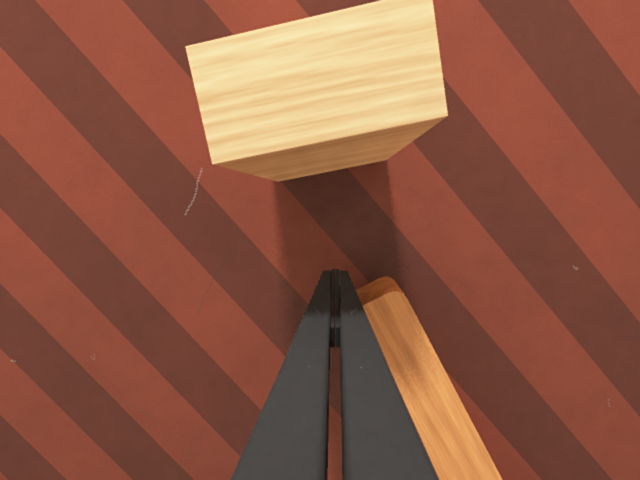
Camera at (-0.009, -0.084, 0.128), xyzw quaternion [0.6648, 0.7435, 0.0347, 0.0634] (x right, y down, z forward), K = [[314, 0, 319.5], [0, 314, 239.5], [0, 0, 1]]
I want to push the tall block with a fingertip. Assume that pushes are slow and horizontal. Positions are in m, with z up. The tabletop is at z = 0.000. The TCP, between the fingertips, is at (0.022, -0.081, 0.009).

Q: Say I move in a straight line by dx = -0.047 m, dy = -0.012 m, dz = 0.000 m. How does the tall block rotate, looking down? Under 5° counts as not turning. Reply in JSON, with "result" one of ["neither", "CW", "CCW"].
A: {"result": "CW"}

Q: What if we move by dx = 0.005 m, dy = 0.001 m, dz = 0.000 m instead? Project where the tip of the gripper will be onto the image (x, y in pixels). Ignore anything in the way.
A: (335, 289)

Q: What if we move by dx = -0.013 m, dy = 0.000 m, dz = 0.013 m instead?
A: (339, 249)

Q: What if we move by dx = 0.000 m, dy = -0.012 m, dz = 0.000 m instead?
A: (304, 273)
